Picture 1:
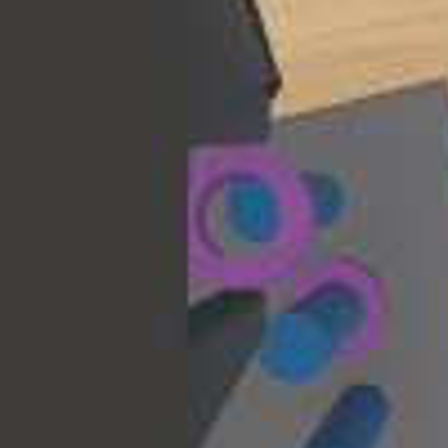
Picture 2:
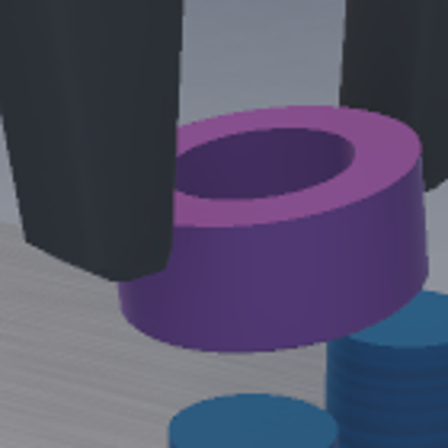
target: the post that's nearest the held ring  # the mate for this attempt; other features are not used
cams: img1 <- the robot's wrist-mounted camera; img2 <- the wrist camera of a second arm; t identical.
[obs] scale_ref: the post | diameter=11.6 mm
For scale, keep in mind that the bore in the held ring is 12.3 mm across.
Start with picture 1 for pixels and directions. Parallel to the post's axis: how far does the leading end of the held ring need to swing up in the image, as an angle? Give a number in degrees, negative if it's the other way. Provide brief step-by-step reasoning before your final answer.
Leading end at (246, 219)
10 mm back along its center line: (234, 214)
If it were straight, that would be at (230, 222)
The difference has a component of 7.6 px up in the image
At about 7.21 px/mm, that's 7.6 / 7.21 = 1.1 mm
Its back end leans asin(1.1 / 10) = 6° that way, so its leading end points down in the image
Answer: 6
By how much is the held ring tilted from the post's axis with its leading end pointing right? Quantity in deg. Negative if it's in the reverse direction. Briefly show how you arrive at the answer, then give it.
Leading end at (246, 219)
10 mm back along its center line: (234, 214)
If it were straight, that would be at (230, 222)
The difference has a component of 4.2 px right
At about 7.02 px/mm, that's 4.2 / 7.02 = 0.6 mm
Its back end leans asin(0.6 / 10) = 3° that way, so its leading end points left
Answer: -3
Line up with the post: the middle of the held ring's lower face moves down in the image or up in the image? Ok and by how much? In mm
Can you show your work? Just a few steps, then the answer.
Leading end at (246, 219), post at (261, 206)
Gap along the axis ≈ 9.7 mm
Pushed straight on, it lands at (260, 217)
Its miss has a component of 10.9 px down in the image
Scale that way ≈ 6.36 px/mm
Offset = 10.9 / 6.36 = 1.7 mm
Answer: up, 1.7 mm
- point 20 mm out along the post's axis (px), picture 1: (231, 209)
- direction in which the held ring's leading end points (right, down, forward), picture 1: [0.18, 0.15, 0.97]
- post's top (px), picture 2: (252, 428)
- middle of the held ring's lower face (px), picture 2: (273, 286)
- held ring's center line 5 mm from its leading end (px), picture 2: (265, 214)
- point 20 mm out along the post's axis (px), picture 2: (255, 138)
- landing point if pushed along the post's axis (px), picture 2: (271, 421)
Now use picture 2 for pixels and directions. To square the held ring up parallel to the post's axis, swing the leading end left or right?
left
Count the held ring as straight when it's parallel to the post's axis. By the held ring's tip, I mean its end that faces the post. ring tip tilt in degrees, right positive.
7
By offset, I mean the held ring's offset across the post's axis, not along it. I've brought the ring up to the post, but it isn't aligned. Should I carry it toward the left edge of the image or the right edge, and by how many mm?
The left edge, 1.3 mm
